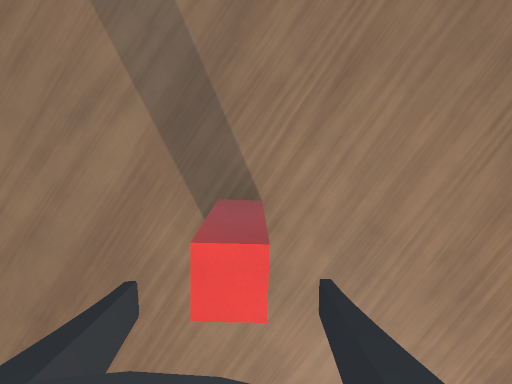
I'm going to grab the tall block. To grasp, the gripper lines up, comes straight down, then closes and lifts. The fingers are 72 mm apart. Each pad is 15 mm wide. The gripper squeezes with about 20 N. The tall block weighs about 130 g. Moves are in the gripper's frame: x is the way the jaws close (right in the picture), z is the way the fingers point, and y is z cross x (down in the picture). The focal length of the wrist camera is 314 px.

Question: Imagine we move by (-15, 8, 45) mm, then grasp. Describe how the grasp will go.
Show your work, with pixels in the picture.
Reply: Open fingertips: (141, 272) and (273, 271)
Their height above the table: 80 mm
Way in: clear.
The fingers overlap it by 31 mm from their tips.
Width at the pads: 39 mm
Once gripped, the pads press on it head-on.
Weight: about 130 g
Center of mass: (236, 244), 7 mm horizontally from the middle of where it's gripped
The pads can hold that.
Answer: It's held firmly, and lifts cleanly.
